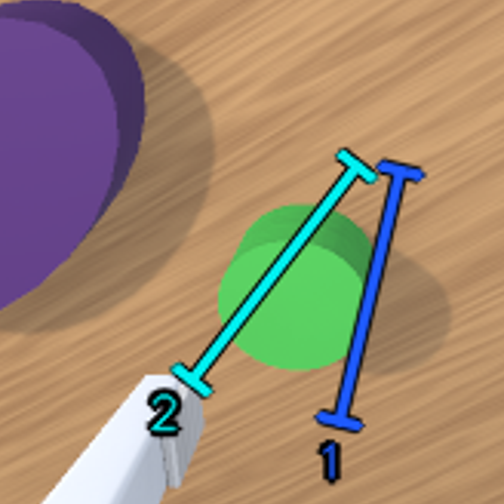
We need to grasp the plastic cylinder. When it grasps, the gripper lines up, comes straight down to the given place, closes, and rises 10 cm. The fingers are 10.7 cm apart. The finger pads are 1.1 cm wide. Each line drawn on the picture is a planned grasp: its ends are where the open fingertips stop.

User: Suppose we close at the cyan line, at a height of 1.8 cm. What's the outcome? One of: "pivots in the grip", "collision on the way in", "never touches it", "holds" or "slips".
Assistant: holds
